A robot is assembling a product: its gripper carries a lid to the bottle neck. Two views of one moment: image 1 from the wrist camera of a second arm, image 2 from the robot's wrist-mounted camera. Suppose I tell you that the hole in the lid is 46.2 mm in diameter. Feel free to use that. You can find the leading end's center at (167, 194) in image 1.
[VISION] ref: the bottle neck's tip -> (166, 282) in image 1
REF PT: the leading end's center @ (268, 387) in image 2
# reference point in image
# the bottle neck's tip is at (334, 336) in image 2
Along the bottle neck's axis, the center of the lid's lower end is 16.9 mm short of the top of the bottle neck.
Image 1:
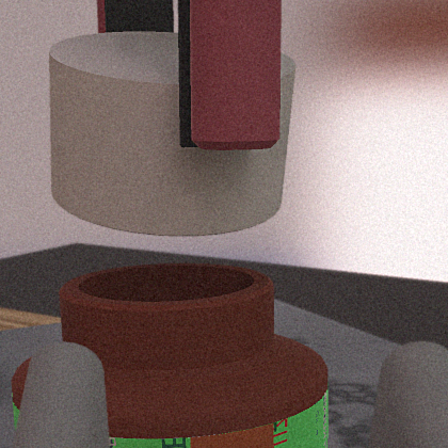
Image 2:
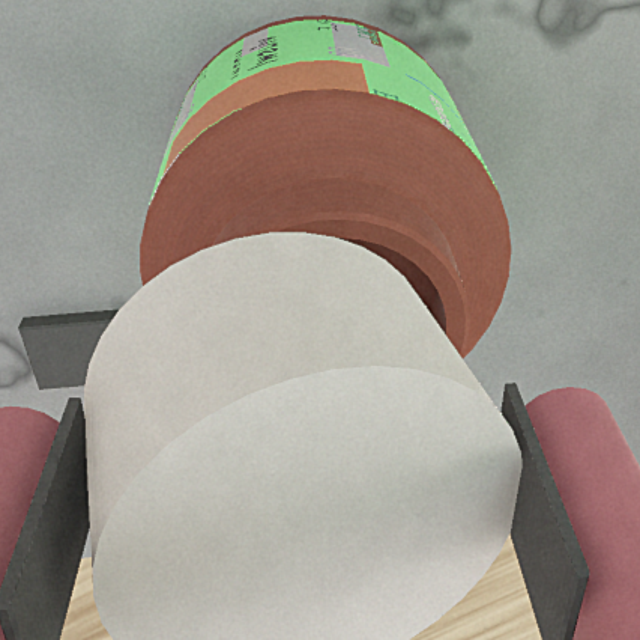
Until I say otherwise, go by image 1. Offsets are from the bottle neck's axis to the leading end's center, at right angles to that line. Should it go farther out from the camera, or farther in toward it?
Farther in toward the camera, 11 mm.
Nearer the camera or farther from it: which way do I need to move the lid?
Nearer the camera.
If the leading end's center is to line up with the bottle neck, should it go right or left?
Left
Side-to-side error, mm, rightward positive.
1 mm
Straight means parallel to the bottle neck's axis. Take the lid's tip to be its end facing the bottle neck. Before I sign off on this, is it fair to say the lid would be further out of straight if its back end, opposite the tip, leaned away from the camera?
No
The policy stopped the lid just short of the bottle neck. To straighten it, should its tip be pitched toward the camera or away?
Its tip should be pitched toward the camera.
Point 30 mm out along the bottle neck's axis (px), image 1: (160, 134)
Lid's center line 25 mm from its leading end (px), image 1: (172, 75)
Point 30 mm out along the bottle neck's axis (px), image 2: (346, 473)
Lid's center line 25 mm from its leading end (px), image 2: (315, 519)
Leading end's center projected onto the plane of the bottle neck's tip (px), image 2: (270, 318)
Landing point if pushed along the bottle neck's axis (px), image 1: (170, 271)
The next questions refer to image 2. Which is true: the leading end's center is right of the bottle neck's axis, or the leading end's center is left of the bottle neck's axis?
Left
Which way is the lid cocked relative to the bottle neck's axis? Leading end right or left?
Left
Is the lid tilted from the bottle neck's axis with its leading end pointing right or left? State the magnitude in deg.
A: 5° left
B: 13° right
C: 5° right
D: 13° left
D
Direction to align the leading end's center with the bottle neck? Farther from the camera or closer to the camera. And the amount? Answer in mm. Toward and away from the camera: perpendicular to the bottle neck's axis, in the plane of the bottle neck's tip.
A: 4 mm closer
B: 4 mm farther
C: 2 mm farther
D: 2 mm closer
B
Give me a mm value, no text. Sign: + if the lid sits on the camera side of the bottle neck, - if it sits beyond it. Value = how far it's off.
4
